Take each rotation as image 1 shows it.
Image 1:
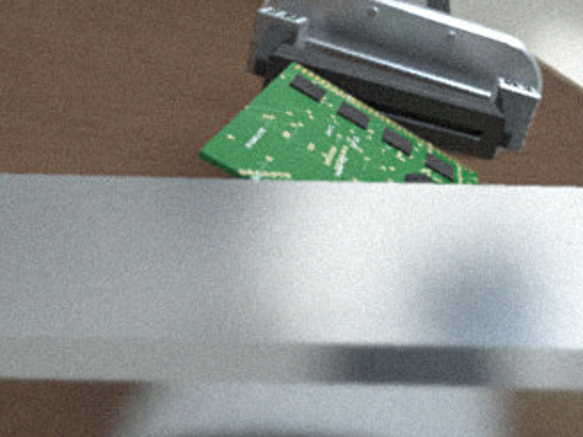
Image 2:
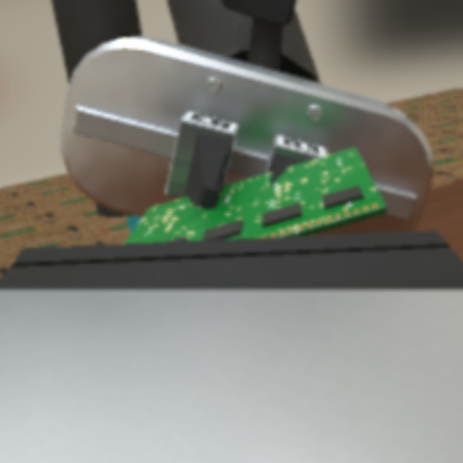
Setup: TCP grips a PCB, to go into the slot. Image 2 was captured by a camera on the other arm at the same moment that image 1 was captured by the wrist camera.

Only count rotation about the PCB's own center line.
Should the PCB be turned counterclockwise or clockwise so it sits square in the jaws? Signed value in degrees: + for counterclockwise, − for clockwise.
31

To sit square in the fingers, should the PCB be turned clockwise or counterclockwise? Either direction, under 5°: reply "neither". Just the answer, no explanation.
Counterclockwise

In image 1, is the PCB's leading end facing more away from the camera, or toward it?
Away
